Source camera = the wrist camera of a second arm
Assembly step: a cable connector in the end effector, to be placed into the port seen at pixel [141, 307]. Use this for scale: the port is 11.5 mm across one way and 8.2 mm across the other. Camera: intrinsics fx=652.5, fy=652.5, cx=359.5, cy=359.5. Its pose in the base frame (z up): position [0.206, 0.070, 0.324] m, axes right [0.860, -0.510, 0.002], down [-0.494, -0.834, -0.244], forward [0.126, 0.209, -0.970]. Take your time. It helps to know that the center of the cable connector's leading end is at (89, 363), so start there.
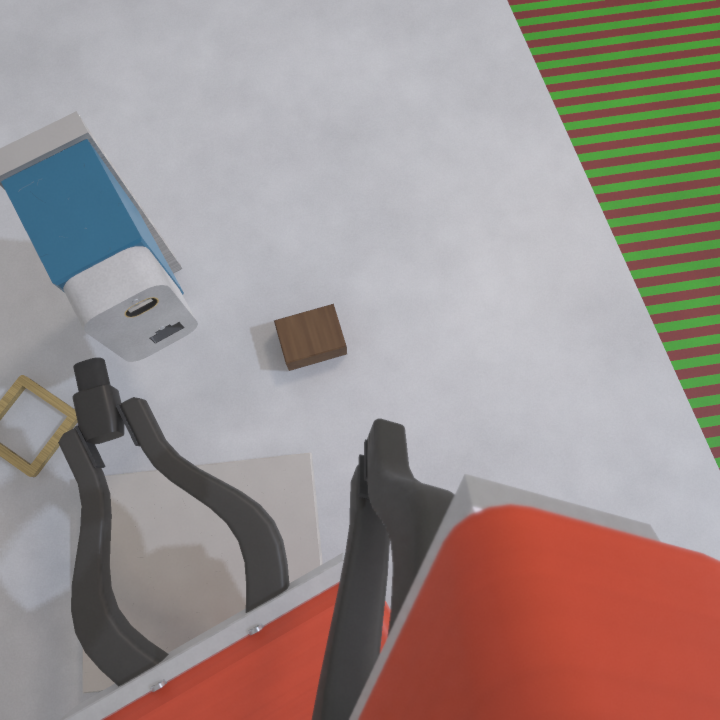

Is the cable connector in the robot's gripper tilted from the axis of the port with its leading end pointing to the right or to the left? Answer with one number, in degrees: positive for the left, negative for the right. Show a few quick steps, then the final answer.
Leading end at (89, 363)
20 mm back along its center line: (100, 415)
If it were straight, that would be at (113, 410)
The difference has a component of 13.2 px to the left
At about 3.05 px/mm, that's 13.2 / 3.05 = 4.3 mm
Its tail end leans asin(4.3 / 20) = 12° that way, so its leading end points to the right
Answer: -12
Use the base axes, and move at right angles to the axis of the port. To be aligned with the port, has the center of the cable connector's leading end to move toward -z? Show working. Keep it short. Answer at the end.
Move to the right ≈ 24.2 mm, along [0.98, 0.00, -0.18]
Move away from the viewer ≈ -19.0 mm, along [-0.18, 0.00, -0.98]
z: 24.2 × -0.18 + -19.0 × -0.98 = 14.3 mm
Answer: No
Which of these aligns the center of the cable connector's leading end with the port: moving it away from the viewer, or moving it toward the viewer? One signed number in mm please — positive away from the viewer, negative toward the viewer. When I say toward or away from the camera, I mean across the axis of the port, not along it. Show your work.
Leading end at (89, 363), port at (141, 307)
Gap along the axis ≈ 2.5 mm
Pushed straight in, it lands at (86, 357)
Its miss has a component of 22.6 px away from the viewer
Scale that way ≈ 1.19 px/mm
Offset = 22.6 / 1.19 = 19.0 mm
Answer: -19.0
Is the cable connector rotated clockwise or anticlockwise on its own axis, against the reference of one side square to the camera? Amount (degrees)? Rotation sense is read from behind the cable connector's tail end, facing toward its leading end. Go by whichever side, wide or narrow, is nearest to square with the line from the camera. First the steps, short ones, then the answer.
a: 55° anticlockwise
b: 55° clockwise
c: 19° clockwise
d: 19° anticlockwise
Across its leading end, its midline runs from (74, 367) to (103, 358)
Square to the camera, that would run from (72, 366) to (104, 359)
So it's rolled about 19° anticlockwise
Answer: d
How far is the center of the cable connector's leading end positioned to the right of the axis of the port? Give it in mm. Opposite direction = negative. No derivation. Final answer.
-24.2
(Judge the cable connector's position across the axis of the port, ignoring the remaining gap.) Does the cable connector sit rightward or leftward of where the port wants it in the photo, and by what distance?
Leftward, 24.2 mm
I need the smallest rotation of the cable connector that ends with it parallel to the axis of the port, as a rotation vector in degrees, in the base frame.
[2, 0, 12]
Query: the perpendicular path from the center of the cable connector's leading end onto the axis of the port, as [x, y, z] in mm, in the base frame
[27.3, 0.0, 14.3]
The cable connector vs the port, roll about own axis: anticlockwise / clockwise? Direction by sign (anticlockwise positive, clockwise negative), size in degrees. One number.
0
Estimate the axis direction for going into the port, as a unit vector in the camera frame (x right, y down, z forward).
[-0.51, -0.83, 0.21]
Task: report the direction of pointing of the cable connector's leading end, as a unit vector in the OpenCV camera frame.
[-0.31, -0.91, 0.27]
